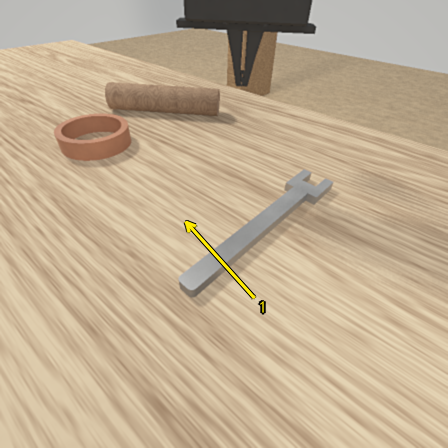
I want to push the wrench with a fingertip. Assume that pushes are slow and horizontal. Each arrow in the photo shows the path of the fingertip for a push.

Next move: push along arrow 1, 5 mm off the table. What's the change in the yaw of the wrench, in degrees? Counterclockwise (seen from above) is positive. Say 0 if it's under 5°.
-31
